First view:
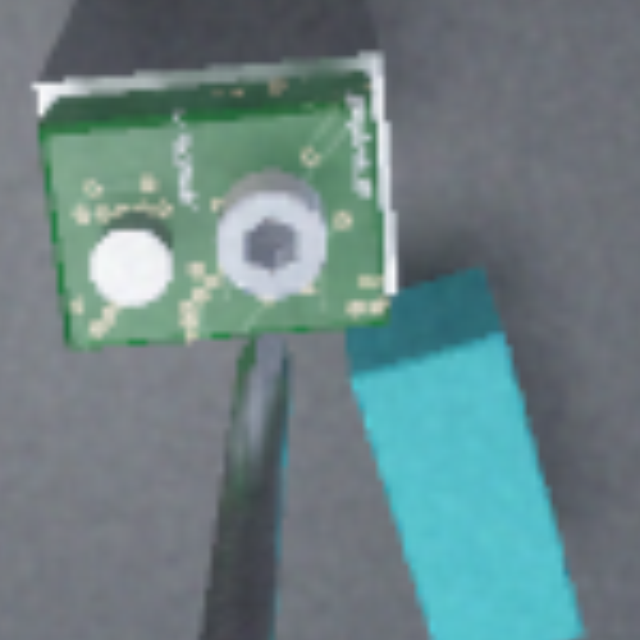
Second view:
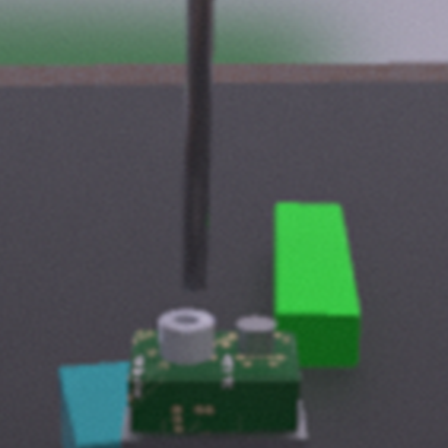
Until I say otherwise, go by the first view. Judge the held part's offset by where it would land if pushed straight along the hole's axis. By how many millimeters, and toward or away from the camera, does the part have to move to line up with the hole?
9 mm toward the camera.
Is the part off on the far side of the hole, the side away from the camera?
Yes
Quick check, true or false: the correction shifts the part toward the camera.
True
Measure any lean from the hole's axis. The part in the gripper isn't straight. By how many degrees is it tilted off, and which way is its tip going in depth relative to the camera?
2°, tip away from the camera
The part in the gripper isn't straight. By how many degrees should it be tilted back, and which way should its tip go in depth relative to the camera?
2°, tip toward the camera
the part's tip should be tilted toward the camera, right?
yes
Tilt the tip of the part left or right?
Left
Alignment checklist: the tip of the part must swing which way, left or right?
left
